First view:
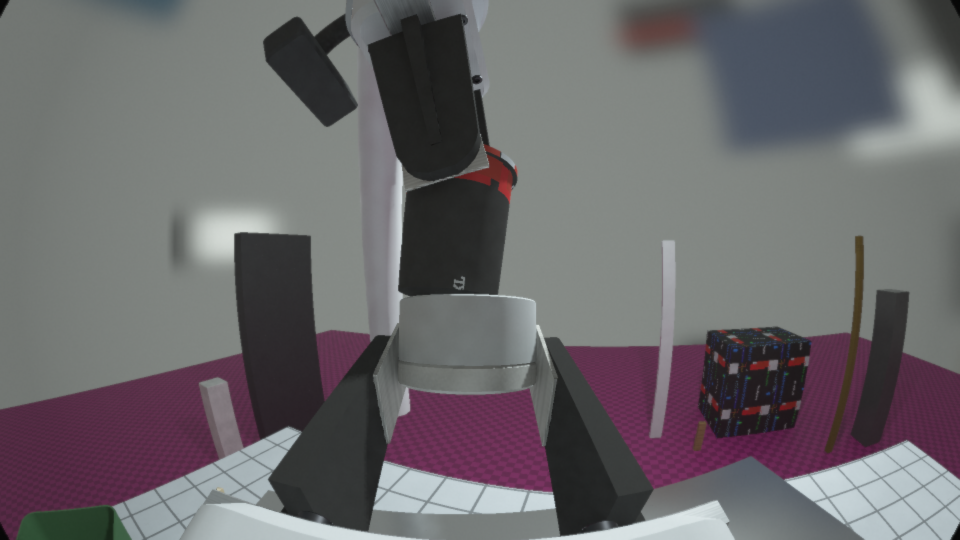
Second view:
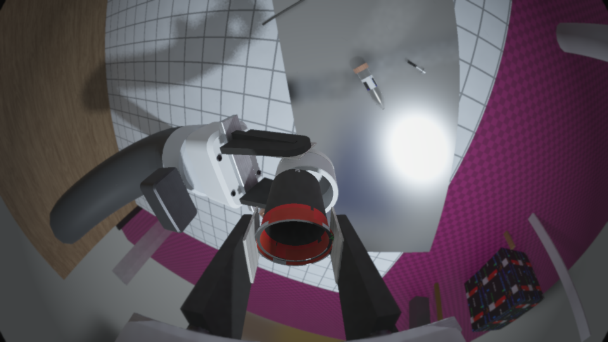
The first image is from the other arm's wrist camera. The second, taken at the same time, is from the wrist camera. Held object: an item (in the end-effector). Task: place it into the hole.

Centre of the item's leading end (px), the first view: x=447, y=296
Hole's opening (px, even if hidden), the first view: x=467, y=302
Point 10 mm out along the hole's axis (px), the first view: x=468, y=269
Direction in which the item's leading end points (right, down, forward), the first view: [-0.08, 0.97, -0.23]
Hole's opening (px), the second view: x=304, y=194
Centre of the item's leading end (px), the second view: x=295, y=189
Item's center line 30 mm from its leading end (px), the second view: x=294, y=229
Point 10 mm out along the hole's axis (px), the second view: x=304, y=205
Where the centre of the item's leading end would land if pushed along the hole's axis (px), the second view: x=295, y=188
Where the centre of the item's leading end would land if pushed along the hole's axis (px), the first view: x=447, y=300
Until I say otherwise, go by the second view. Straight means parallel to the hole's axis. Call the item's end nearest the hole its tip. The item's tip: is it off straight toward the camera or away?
Toward, by 4°.
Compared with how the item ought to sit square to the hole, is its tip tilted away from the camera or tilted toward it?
Toward it
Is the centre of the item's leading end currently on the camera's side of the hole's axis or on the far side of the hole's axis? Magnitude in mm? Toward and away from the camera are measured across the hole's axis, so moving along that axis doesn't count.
Camera's side, 4.6 mm
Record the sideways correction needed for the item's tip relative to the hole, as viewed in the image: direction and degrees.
Right, 3°
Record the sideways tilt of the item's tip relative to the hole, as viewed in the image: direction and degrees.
Left, 3°
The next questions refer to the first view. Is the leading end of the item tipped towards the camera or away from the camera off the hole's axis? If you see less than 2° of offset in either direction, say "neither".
neither
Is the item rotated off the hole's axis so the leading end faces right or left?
Left
